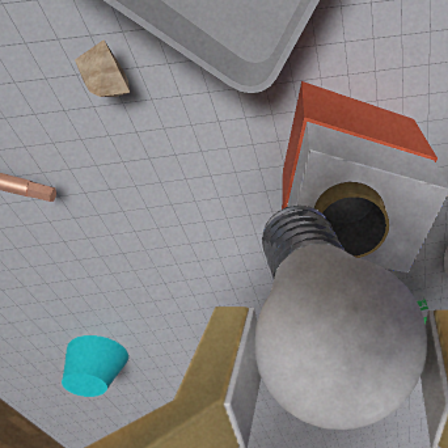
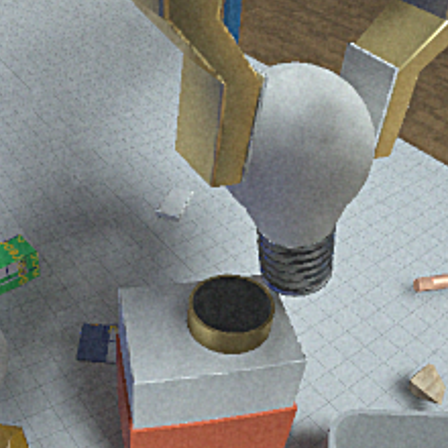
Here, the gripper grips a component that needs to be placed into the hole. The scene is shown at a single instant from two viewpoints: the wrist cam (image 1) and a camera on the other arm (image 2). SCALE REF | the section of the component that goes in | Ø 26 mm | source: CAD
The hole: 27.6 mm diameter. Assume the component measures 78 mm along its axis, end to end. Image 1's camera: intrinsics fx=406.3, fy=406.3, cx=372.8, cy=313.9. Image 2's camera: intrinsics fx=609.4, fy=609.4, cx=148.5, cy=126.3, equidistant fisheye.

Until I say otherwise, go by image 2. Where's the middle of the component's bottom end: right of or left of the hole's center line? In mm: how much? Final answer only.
right, 19.7 mm
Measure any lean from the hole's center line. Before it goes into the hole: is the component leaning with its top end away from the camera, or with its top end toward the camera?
toward
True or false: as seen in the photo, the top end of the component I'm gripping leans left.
True
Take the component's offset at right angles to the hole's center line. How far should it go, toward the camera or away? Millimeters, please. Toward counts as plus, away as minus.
+10.2 mm
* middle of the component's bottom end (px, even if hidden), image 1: (296, 235)
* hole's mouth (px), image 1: (352, 228)
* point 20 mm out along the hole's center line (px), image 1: (358, 258)
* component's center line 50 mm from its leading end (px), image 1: (336, 329)
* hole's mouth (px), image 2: (232, 303)
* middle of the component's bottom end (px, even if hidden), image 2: (296, 269)
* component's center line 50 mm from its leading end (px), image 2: (294, 157)
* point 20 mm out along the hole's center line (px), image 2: (238, 261)
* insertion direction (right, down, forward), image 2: [-0.02, 0.87, 0.49]
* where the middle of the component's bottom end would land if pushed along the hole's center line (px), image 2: (290, 293)
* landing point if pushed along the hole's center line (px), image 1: (296, 218)
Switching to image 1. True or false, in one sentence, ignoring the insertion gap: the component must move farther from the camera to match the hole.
True, it must move farther from the camera.
